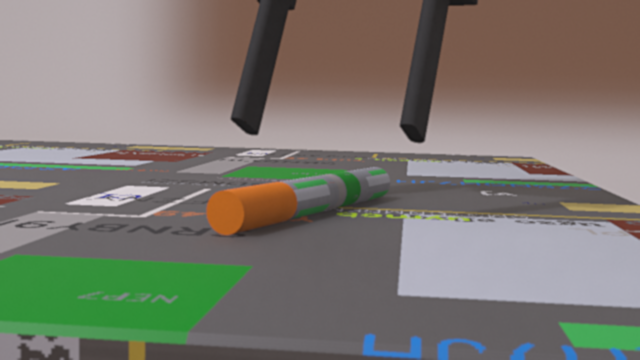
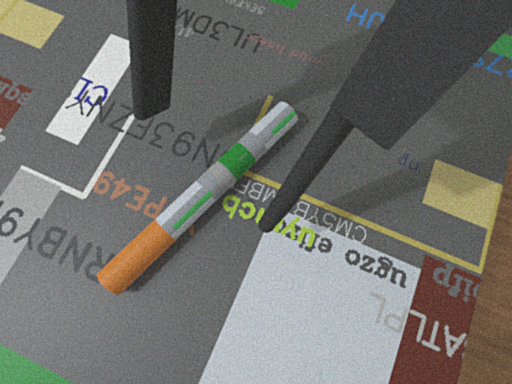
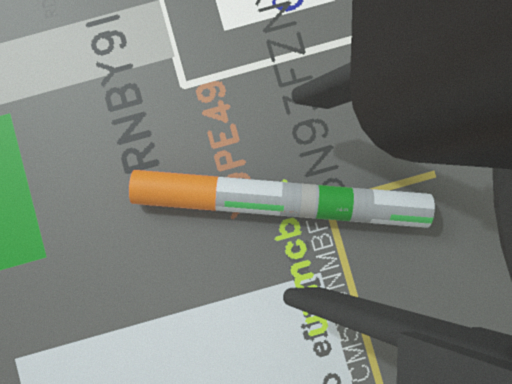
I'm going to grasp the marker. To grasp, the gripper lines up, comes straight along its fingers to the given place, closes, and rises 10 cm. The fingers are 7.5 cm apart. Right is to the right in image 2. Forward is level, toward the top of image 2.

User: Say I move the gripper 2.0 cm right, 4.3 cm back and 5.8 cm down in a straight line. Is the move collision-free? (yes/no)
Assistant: no
